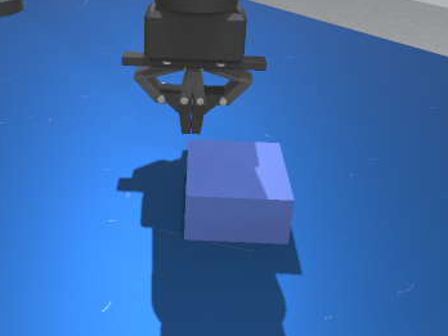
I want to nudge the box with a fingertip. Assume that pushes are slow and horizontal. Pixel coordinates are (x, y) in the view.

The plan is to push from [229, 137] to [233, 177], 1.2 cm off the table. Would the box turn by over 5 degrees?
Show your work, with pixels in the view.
In the view, it goes mostly down.
The center of mass is at [234, 188].
The push's line passes through the center of mass.
Pushing down, through the center of mass, slides it with almost no turn.
Answer: No
